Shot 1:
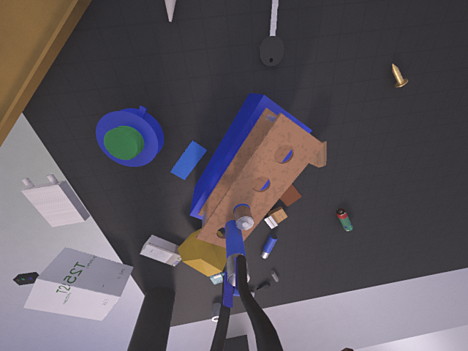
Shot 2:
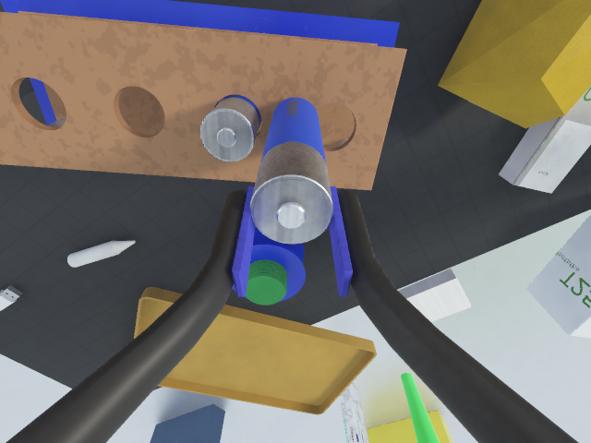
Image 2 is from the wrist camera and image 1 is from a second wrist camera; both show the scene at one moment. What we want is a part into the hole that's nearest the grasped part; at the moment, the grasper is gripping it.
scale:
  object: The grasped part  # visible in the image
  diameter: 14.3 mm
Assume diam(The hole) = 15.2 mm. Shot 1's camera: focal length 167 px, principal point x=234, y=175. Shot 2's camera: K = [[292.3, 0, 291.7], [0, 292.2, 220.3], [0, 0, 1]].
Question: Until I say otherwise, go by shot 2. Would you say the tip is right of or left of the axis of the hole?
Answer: Left
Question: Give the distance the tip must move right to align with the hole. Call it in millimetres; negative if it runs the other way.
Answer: 10.6
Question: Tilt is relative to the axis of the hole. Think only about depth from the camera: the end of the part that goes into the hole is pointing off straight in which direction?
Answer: Toward the camera
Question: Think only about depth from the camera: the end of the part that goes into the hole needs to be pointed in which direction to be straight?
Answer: Away from the camera
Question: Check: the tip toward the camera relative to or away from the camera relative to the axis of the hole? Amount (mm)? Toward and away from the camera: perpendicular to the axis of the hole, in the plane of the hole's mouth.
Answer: Toward, 5.3 mm
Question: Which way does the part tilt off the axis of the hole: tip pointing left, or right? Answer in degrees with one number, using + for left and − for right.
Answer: -2
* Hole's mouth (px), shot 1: x=224, y=233
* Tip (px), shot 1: x=232, y=225
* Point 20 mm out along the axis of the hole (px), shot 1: x=226, y=251
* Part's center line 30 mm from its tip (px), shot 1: x=235, y=253
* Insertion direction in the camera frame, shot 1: [-0.12, -0.46, 0.88]
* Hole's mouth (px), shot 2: x=331, y=128
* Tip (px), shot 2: x=295, y=121
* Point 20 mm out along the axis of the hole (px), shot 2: x=340, y=150
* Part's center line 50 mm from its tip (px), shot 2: x=291, y=213
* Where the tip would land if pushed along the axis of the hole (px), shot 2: x=295, y=120
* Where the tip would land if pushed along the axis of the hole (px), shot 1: x=232, y=225
